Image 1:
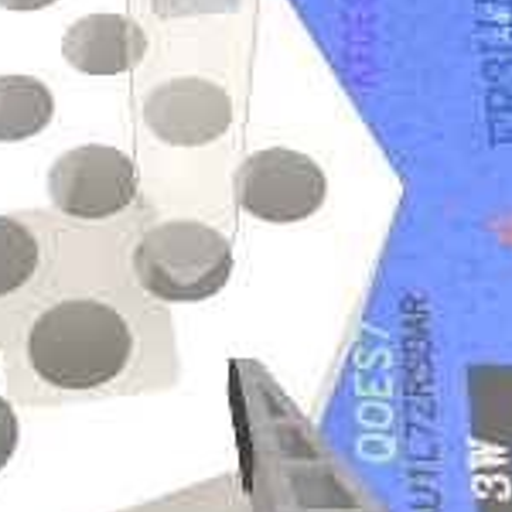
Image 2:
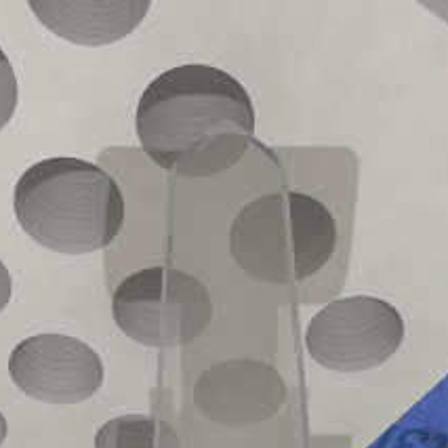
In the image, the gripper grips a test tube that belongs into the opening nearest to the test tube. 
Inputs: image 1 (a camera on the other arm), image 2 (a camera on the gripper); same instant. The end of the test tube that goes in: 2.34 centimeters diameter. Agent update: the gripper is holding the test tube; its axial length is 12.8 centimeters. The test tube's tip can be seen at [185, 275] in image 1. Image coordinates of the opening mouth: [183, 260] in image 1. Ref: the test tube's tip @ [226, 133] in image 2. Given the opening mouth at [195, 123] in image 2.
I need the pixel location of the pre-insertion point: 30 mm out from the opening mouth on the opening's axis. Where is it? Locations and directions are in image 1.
[186, 187]
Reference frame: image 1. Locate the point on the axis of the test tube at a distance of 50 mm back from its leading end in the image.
[189, 142]
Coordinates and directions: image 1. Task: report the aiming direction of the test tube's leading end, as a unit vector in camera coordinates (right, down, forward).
[0.02, 0.51, 0.86]
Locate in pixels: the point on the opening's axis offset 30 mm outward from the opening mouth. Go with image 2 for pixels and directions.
[194, 204]
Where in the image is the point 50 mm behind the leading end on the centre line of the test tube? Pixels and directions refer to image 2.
[229, 282]
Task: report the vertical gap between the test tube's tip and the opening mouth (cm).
0.31 cm
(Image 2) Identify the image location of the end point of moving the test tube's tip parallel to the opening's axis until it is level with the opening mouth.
[226, 125]
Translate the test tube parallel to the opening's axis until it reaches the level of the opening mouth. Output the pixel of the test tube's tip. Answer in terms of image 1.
[185, 282]
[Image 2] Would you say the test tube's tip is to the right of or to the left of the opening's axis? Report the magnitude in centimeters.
right, 0.65 cm
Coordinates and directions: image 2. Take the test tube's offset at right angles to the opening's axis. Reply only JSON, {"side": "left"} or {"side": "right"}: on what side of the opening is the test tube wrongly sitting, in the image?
{"side": "right"}
